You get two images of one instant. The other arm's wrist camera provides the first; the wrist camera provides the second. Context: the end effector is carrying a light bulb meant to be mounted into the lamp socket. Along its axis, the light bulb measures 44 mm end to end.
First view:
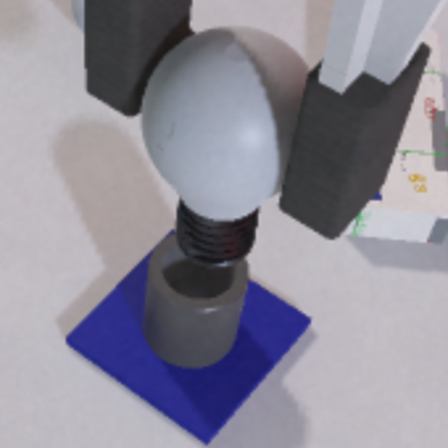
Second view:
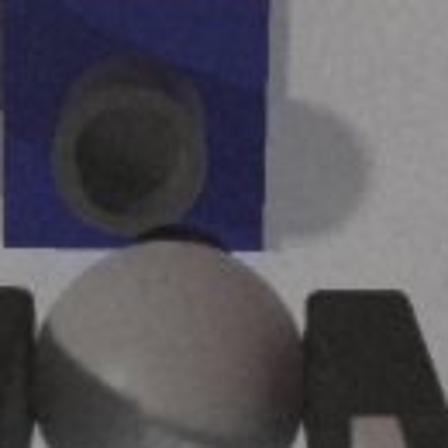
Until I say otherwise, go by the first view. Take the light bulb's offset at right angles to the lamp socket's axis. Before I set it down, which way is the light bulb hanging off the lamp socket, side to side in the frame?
Right

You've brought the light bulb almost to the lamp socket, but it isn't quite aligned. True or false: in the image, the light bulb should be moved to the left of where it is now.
True

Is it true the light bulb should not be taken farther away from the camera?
No

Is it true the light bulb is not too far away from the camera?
Yes

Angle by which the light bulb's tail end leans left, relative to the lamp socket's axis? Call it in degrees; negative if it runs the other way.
1.4

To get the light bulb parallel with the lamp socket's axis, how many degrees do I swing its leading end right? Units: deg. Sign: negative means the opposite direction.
-1.4
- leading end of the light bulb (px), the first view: (214, 237)
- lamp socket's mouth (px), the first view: (199, 268)
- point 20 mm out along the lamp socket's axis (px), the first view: (209, 205)
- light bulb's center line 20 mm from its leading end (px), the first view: (224, 162)
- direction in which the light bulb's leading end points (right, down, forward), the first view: [0.04, 0.56, 0.83]
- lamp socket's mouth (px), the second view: (128, 161)
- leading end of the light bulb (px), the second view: (176, 277)
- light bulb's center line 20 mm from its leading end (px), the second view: (172, 341)
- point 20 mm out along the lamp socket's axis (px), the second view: (123, 204)
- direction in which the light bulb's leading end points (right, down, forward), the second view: [0.05, -0.31, 0.95]
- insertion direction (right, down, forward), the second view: [0.03, -0.29, 0.96]
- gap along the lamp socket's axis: 0.0236 m
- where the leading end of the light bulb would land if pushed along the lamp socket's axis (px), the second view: (177, 220)
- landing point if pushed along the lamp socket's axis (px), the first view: (201, 310)

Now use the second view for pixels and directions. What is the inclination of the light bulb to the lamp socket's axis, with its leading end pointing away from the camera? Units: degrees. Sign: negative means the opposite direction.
-0.9

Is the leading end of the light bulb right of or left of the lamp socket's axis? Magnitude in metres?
0.0067 m right

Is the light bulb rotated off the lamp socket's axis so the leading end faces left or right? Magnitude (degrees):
1.1° right

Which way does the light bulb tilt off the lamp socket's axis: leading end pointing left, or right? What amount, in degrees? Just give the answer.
1.1° right
